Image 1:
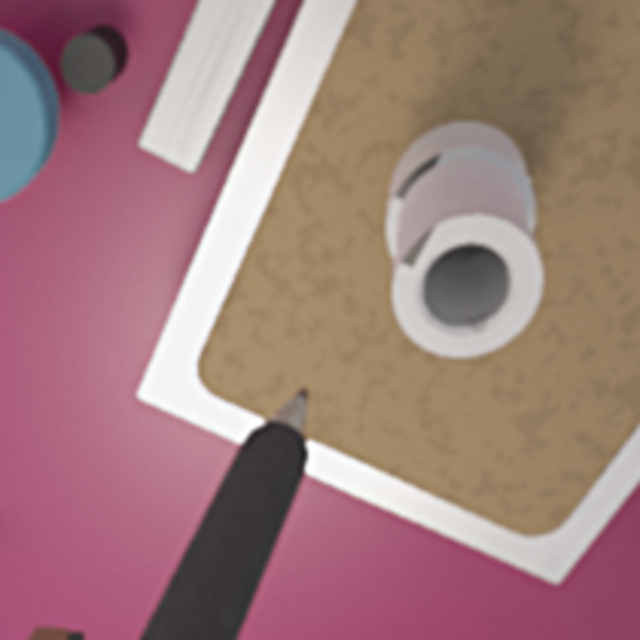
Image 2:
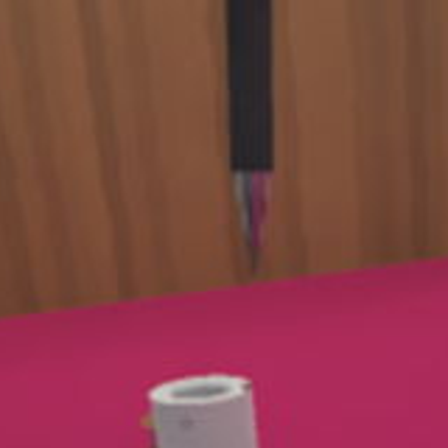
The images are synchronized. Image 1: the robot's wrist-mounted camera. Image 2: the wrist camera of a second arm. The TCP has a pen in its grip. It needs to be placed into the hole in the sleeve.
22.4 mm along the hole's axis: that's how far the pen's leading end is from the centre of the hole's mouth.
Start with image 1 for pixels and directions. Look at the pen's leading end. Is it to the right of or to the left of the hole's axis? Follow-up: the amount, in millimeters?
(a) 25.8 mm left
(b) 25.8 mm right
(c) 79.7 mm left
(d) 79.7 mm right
a

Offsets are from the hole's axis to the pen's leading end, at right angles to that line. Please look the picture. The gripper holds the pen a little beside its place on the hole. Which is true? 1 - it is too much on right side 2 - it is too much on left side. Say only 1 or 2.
2

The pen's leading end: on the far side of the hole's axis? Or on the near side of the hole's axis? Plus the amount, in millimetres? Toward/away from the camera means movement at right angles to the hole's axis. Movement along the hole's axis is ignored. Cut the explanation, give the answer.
Far side, 9.8 mm

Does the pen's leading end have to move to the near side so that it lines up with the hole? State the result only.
Yes

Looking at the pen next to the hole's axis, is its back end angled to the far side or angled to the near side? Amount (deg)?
Far side, 1°

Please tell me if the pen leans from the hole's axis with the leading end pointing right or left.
Right

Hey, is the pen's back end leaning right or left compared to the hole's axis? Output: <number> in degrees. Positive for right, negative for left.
-6
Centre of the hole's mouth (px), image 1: [466, 288]
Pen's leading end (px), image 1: [304, 390]
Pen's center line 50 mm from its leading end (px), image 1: [234, 542]
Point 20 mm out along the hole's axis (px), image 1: [470, 328]
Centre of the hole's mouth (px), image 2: [200, 389]
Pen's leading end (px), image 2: [254, 273]
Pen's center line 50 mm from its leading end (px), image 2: [249, 48]
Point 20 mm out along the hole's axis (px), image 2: [190, 305]
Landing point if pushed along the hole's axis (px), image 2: [263, 363]
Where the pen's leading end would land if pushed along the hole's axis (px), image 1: [314, 342]
